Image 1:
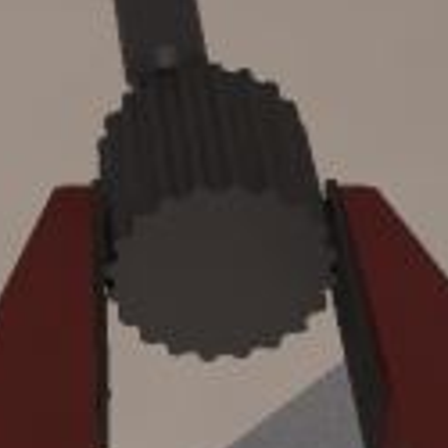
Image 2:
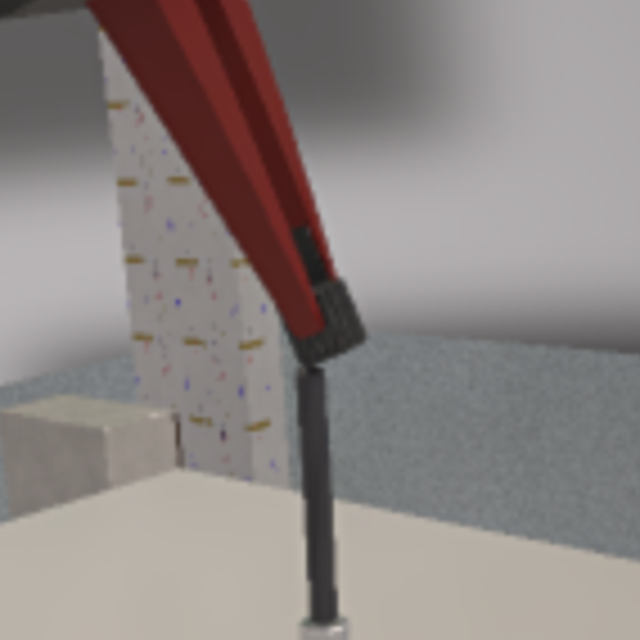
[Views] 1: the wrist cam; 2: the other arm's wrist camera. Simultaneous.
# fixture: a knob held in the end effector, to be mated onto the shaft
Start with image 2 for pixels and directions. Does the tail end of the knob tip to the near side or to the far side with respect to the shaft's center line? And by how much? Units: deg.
far side, 1 deg

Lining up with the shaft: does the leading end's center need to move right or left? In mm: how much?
left, 5.6 mm

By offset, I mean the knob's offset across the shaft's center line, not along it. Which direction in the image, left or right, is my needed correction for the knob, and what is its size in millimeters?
Left, 5.6 mm

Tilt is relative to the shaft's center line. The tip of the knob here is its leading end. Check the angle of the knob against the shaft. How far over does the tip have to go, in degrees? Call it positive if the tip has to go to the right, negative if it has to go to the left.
-19°

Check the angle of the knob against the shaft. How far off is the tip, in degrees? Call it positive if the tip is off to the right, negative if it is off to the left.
+19°
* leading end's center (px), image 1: (201, 147)
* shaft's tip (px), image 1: (169, 83)
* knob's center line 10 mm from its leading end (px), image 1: (215, 237)
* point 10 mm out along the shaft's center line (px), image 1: (188, 197)
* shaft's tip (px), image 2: (309, 366)
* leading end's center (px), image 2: (333, 351)
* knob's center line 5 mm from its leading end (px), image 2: (325, 330)
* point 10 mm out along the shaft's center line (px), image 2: (306, 321)
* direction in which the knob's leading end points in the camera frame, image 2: [0.42, 0.90, 0.13]
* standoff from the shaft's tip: 2.7 mm
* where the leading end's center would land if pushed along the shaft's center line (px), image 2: (334, 363)
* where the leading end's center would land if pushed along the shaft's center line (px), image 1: (196, 118)
